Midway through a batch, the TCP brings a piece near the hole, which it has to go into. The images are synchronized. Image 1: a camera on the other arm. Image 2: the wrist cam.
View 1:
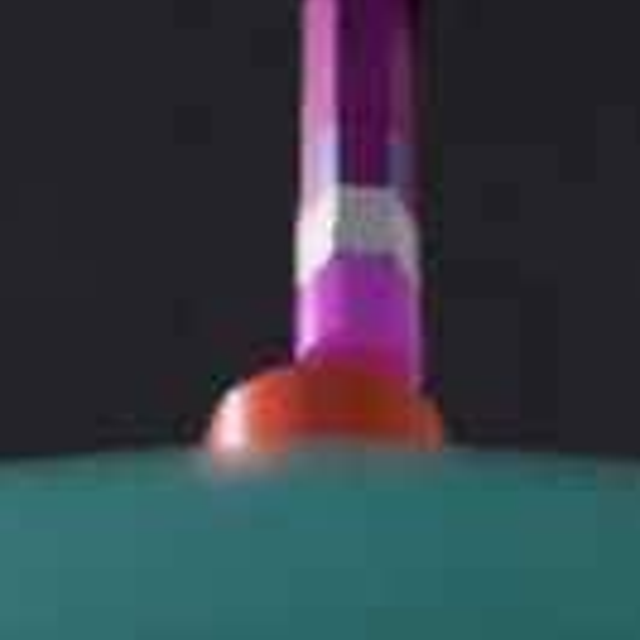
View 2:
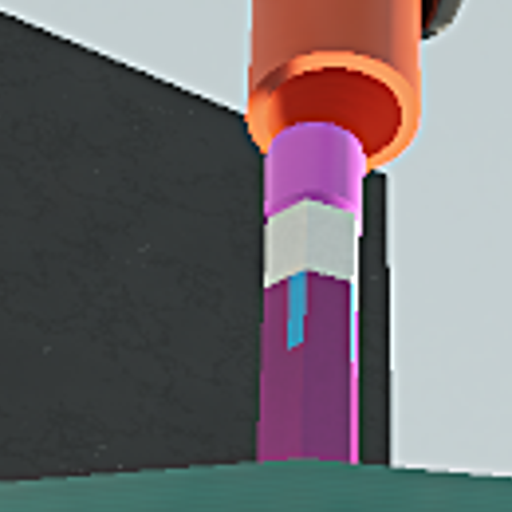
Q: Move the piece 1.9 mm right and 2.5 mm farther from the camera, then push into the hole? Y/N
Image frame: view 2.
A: Yes. It's already straight, so go ahead.
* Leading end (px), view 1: (359, 381)
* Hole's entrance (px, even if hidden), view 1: (327, 448)
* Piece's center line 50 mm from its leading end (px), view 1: (357, 39)
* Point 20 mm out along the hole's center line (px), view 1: (327, 292)
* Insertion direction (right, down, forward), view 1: [0.00, 0.80, -0.60]
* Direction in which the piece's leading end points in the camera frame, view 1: [-0.01, 0.82, -0.58]
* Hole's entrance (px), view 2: (333, 118)
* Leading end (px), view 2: (315, 150)
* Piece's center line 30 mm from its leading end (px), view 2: (309, 378)
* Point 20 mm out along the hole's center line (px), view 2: (329, 263)
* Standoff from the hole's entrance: 6.8 mm
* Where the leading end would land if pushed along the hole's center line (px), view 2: (316, 102)
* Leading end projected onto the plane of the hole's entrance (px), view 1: (360, 437)
